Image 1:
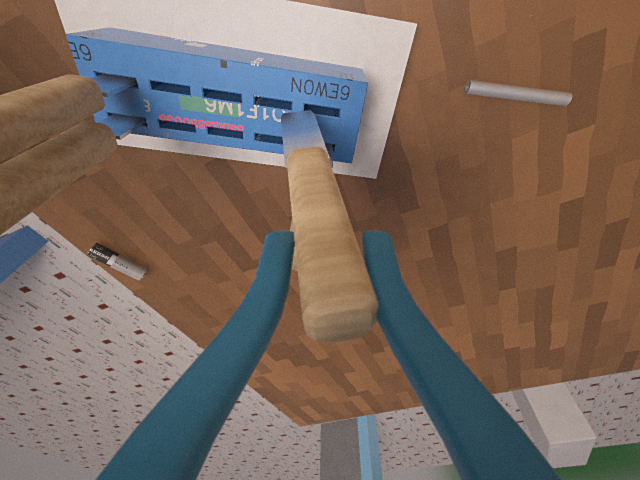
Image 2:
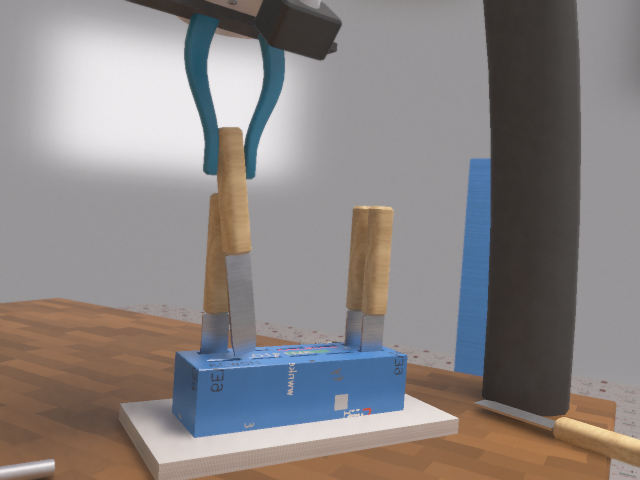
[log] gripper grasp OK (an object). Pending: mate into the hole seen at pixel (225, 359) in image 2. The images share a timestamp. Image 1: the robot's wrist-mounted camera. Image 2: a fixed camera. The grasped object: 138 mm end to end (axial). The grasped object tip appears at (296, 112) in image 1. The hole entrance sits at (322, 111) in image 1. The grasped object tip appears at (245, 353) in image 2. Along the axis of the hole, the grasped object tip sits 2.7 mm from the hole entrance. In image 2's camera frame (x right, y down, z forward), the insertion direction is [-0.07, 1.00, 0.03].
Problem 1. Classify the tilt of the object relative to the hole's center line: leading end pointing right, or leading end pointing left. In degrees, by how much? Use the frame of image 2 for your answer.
7.9 deg right
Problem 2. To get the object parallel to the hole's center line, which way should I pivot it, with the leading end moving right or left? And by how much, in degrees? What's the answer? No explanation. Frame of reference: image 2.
7.9 deg left
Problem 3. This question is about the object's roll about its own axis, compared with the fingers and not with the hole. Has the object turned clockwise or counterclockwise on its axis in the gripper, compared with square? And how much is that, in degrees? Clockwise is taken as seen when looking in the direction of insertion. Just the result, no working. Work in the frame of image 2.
3.8 deg counterclockwise
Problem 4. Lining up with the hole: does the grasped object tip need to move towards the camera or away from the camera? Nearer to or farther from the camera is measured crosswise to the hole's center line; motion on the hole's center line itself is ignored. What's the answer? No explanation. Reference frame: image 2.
Towards
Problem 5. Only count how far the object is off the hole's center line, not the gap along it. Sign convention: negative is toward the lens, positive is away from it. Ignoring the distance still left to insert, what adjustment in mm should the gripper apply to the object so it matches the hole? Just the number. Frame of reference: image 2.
-7.1
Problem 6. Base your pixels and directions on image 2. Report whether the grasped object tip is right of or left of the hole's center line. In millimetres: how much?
11.9 mm right
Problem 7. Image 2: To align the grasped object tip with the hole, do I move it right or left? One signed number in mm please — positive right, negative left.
-11.9
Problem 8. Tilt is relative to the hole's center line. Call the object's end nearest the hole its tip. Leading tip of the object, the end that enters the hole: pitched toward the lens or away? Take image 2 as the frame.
Away
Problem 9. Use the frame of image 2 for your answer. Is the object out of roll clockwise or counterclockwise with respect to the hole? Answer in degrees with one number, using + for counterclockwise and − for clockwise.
11.9
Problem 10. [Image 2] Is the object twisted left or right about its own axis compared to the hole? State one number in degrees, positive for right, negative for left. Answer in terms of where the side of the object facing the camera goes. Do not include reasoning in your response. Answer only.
11.9
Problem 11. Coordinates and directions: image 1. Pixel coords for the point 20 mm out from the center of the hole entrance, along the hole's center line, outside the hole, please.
(321, 122)
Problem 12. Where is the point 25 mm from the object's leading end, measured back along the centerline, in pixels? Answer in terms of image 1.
(300, 128)
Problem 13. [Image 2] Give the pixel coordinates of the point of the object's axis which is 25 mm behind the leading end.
(242, 314)
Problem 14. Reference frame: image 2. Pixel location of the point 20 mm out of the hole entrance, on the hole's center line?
(227, 327)
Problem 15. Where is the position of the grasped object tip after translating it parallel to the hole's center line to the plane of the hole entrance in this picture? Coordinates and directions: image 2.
(244, 357)
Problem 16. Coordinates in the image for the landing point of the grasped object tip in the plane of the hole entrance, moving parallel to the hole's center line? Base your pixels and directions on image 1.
(297, 111)
